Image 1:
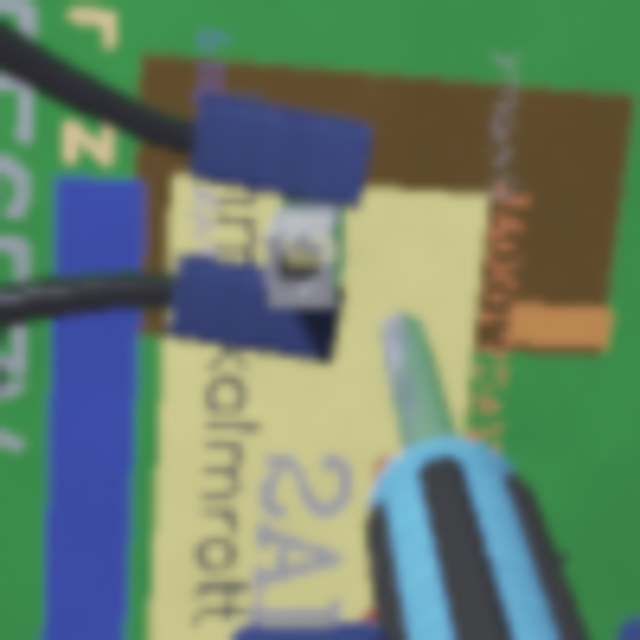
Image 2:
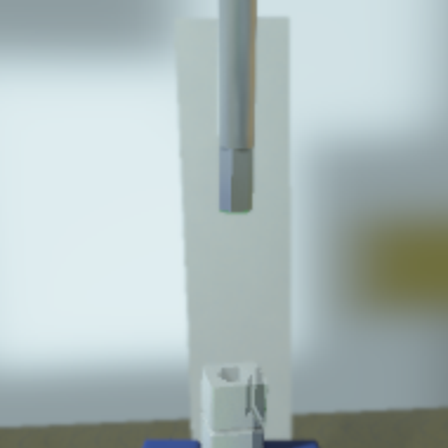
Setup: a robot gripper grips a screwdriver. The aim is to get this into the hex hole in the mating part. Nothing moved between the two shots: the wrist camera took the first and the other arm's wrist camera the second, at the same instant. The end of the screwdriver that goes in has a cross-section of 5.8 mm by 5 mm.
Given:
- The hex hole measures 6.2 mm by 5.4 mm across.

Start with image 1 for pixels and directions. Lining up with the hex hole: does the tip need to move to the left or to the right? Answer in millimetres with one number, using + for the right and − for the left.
-14.2

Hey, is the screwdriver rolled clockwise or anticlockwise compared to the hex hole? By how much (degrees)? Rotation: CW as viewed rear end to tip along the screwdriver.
Hard to tell from this view: probably between 25.0° clockwise and 8.0° anticlockwise. A closer look or another angle would help.

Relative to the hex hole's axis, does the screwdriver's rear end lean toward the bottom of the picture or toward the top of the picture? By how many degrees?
up, 0.3°

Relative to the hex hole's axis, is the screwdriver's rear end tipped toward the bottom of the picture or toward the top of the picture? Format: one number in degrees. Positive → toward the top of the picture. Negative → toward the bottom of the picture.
0.3

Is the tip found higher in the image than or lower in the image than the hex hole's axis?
lower

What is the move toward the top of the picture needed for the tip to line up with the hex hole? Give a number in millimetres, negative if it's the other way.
2.4

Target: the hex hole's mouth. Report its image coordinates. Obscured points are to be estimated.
[299, 270]

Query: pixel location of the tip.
[402, 332]

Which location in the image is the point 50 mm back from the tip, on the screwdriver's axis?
[434, 458]

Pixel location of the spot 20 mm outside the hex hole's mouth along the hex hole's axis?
[285, 306]

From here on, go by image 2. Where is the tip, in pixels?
[235, 211]

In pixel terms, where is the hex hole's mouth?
[234, 374]

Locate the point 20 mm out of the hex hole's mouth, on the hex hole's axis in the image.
[238, 255]

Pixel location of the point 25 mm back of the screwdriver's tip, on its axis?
[237, 40]

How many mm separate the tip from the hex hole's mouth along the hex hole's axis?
23.2 mm

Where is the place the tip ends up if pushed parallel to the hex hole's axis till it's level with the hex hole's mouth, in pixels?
[231, 340]

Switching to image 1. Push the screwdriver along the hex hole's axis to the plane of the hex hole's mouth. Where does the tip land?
[409, 288]

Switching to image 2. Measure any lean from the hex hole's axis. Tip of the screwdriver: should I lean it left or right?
Left.

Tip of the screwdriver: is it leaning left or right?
Right.
